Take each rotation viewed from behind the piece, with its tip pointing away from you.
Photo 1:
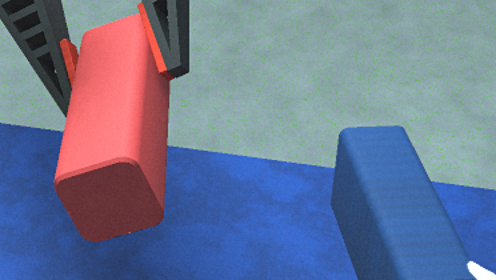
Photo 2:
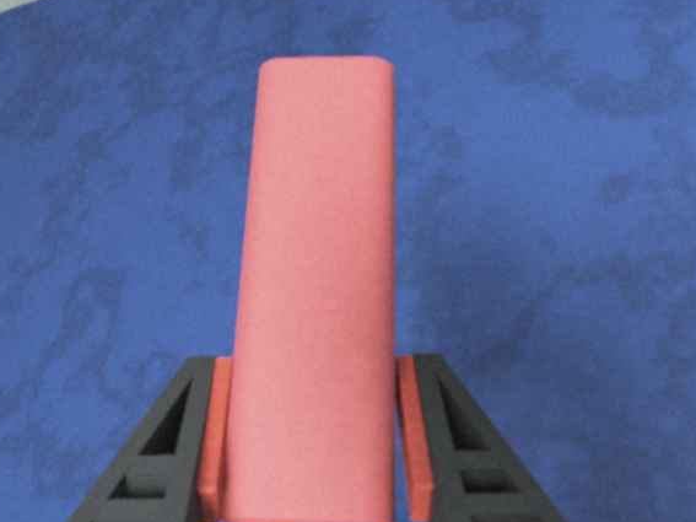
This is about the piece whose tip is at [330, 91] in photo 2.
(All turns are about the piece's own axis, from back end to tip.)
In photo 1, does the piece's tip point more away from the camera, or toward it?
Toward
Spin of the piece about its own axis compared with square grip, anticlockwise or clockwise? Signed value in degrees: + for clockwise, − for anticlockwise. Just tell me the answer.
-5.5
